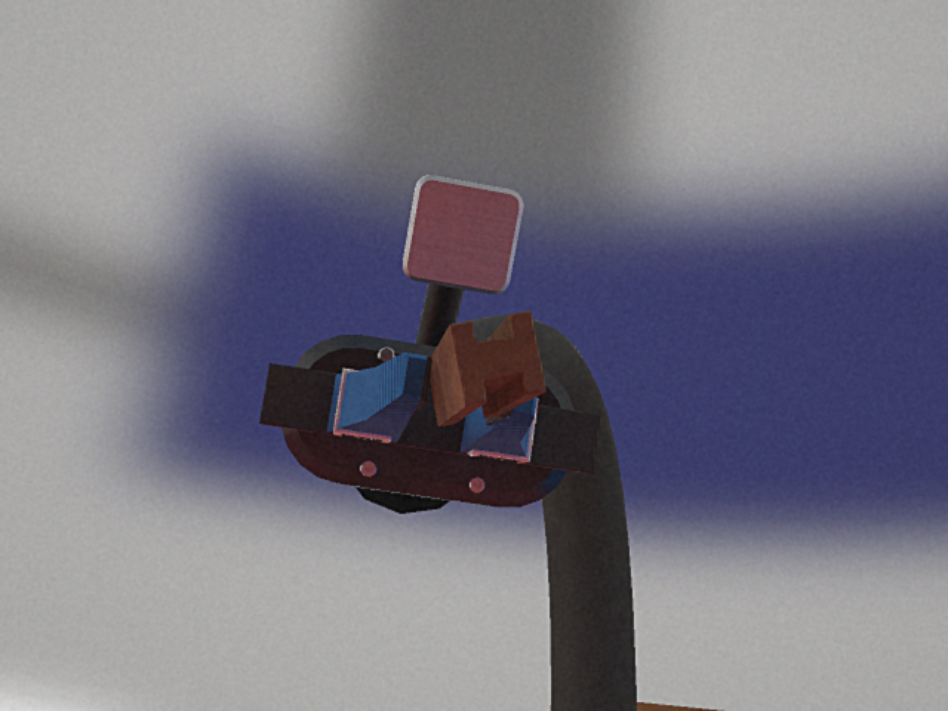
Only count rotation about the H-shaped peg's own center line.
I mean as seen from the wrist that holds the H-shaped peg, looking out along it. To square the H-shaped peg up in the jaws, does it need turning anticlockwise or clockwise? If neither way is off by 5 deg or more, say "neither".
Anticlockwise
